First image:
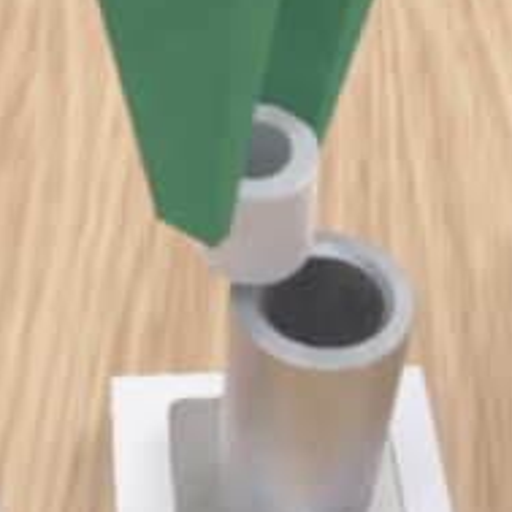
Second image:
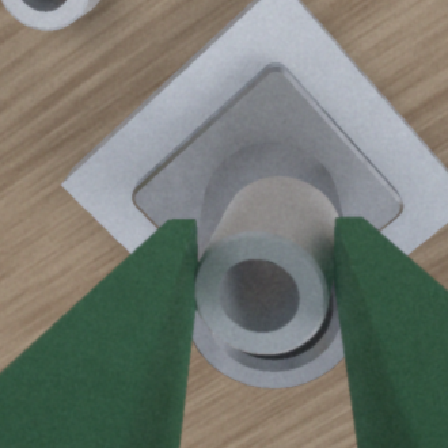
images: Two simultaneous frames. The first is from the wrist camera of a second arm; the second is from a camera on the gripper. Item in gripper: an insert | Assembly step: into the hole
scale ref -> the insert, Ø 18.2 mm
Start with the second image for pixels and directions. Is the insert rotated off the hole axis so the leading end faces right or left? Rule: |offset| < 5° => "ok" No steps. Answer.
right
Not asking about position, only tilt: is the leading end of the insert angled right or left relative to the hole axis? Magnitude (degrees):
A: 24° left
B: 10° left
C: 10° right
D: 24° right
C
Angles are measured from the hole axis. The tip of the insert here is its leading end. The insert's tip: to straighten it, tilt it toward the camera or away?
Away, by 3°.
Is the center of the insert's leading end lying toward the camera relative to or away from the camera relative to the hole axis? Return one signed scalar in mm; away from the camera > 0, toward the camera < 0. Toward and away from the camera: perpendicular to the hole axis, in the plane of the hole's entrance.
-14.1
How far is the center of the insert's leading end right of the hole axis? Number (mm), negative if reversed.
1.7
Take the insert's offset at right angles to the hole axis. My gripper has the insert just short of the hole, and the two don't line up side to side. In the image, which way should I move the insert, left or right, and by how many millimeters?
Left, 1.7 mm
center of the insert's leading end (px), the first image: x=253, y=235
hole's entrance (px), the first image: x=323, y=294
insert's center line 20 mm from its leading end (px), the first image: x=254, y=154
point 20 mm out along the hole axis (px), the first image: x=337, y=198
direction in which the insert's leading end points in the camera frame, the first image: [0.05, 0.38, 0.92]
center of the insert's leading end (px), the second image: x=282, y=233
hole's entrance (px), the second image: x=274, y=310
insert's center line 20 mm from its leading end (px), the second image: x=260, y=292
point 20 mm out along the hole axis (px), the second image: x=276, y=371
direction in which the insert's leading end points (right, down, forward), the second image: [0.16, -0.39, 0.91]
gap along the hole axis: 2.6 mm
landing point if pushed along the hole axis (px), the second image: x=281, y=227
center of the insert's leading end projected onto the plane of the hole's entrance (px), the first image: x=252, y=247
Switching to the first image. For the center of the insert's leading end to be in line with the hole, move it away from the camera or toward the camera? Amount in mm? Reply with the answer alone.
toward, 8.2 mm
